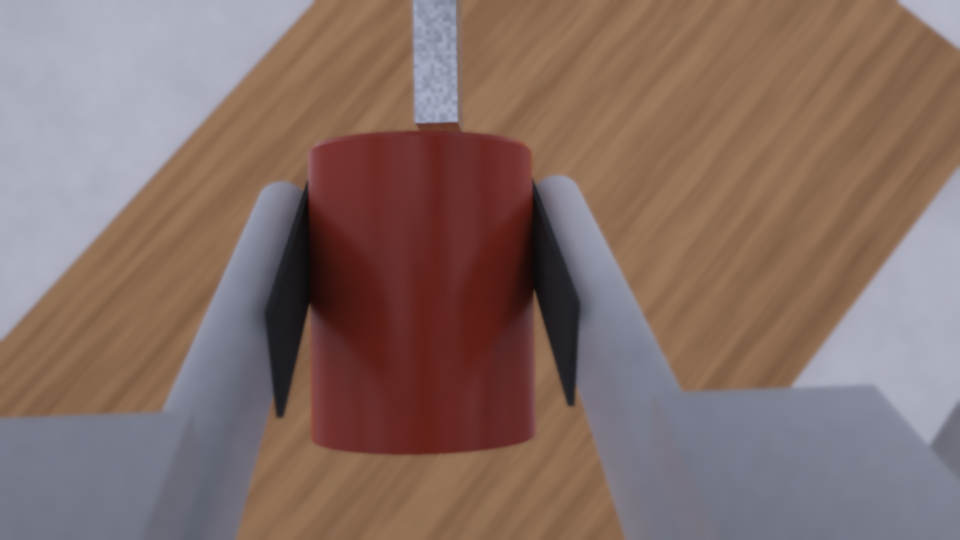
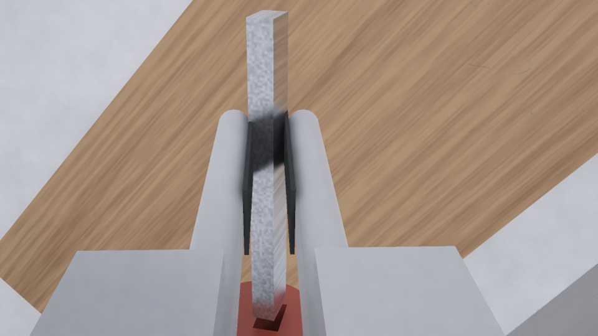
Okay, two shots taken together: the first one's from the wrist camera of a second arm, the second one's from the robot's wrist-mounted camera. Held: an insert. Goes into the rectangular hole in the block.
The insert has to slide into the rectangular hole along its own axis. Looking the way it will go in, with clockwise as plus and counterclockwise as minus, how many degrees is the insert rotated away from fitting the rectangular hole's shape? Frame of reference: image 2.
+5.1°
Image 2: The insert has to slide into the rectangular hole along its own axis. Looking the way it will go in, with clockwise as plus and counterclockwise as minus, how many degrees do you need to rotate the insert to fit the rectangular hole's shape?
-5.1°
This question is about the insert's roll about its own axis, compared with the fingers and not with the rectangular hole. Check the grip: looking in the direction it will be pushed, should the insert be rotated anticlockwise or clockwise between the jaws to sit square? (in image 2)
It should be rotated anticlockwise between the jaws.
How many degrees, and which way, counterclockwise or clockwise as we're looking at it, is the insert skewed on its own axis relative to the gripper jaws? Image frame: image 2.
19.1 degrees clockwise
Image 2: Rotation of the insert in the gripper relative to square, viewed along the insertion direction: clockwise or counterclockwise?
Clockwise
